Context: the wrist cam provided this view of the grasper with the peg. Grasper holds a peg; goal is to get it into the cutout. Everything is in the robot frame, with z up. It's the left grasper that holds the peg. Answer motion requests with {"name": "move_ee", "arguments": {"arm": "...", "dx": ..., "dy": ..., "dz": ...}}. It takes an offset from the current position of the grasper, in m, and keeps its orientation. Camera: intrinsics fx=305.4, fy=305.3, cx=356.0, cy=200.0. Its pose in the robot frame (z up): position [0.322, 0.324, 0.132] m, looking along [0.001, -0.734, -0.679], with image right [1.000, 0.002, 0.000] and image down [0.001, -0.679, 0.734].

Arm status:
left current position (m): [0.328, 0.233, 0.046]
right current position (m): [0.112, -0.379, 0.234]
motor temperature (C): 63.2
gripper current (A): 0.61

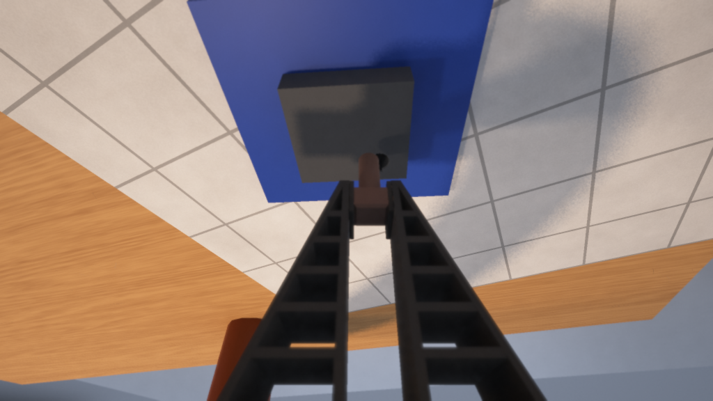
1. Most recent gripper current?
0.61 A
